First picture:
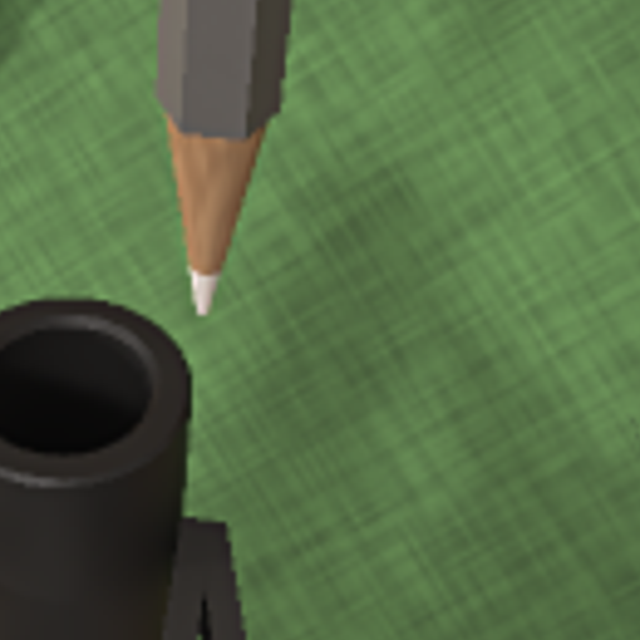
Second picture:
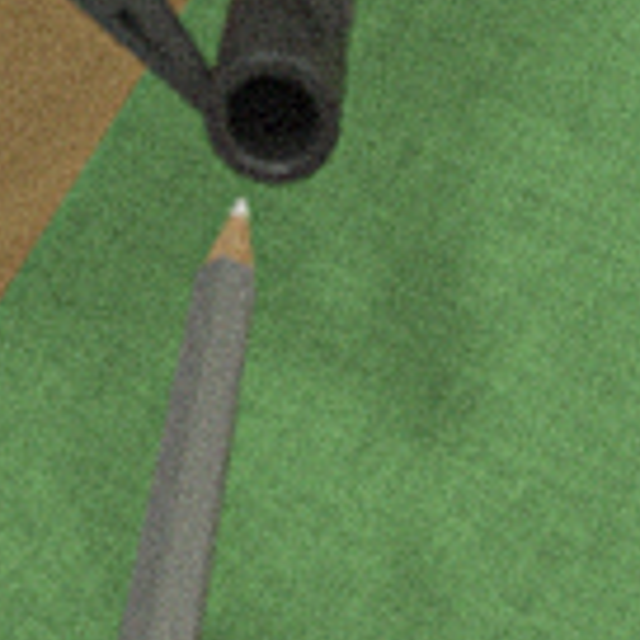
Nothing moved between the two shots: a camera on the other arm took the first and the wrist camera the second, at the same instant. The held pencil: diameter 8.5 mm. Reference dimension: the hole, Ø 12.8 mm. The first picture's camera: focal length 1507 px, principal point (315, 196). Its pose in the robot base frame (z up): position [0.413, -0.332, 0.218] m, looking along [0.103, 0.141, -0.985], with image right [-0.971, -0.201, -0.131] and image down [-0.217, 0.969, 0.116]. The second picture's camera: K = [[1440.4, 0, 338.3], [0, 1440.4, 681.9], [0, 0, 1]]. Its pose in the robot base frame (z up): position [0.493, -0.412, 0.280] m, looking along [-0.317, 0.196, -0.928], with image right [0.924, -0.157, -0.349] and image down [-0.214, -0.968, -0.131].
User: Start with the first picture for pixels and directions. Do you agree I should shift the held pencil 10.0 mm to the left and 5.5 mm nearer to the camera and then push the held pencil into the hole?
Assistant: Yes. It's already straight, so go ahead.
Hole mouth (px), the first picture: (65, 382)
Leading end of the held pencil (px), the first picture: (202, 311)
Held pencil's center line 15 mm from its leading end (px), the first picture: (214, 159)
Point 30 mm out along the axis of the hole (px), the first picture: (62, 48)
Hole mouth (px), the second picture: (271, 123)
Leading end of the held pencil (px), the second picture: (241, 202)
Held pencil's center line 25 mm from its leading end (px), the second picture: (222, 305)
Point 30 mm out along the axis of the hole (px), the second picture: (250, 245)
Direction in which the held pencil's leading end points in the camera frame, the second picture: [0.05, -0.75, 0.66]
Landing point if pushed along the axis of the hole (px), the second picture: (243, 194)
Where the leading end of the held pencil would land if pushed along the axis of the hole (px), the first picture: (201, 331)
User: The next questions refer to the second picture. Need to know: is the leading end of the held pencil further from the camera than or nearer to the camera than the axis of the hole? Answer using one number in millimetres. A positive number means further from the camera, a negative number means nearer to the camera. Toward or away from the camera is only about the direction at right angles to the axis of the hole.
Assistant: 11.3
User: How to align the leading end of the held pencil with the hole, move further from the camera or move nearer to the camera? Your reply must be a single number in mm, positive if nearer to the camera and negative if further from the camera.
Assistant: 11.3
